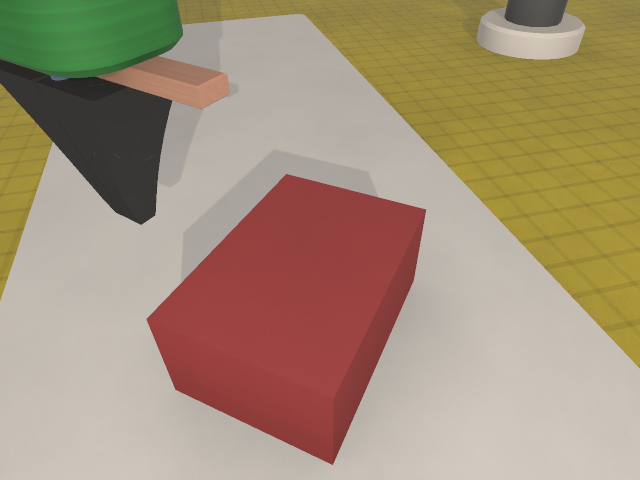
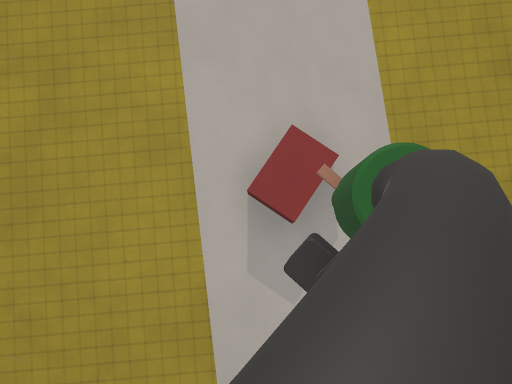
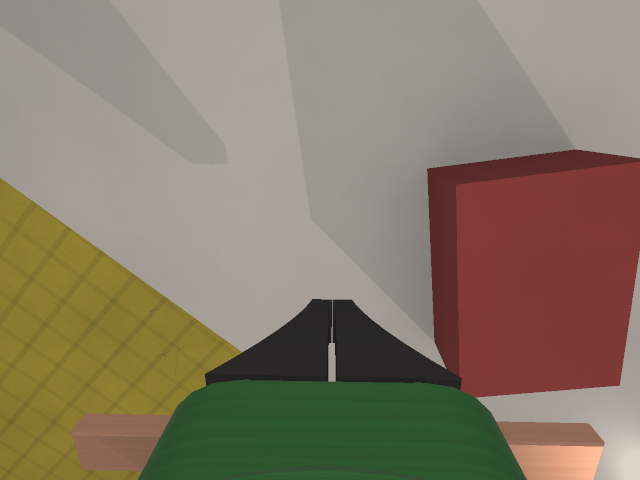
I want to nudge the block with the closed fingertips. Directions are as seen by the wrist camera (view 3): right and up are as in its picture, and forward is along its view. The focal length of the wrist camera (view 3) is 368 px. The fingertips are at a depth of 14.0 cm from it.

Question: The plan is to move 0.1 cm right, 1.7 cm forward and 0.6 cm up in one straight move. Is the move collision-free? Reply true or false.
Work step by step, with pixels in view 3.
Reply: Path of the gripper's tip: (332, 306) to (332, 286)
Height above the table: 3.1 cm to 1.4 cm
Nothing is in the way.
Answer: true
